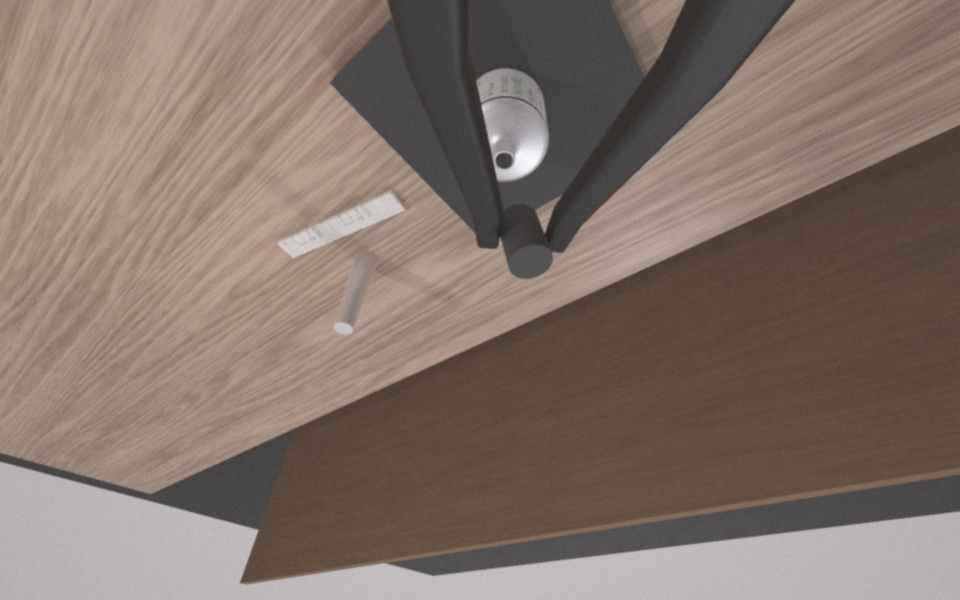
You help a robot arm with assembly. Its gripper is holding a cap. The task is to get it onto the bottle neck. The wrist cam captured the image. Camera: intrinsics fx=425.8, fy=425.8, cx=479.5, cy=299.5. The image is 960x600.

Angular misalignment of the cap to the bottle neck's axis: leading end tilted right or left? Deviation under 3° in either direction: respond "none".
left
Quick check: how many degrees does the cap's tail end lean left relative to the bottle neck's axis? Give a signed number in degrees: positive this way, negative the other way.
-10
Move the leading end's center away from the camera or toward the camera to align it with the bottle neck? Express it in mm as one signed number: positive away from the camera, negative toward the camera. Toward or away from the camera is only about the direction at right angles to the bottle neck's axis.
14.3
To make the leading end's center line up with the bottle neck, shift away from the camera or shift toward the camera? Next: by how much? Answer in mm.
away, 14.3 mm
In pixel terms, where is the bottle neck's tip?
[504, 160]
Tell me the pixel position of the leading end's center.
[517, 220]
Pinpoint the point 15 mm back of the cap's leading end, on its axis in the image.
[524, 243]
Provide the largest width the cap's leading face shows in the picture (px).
41 px
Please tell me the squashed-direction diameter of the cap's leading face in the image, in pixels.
32 px
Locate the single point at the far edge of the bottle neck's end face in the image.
[504, 170]
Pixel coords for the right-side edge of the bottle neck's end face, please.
[515, 160]
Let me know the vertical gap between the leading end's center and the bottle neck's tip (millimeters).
75.8 mm
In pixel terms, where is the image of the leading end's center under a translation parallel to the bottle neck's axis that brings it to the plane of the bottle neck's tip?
[514, 136]
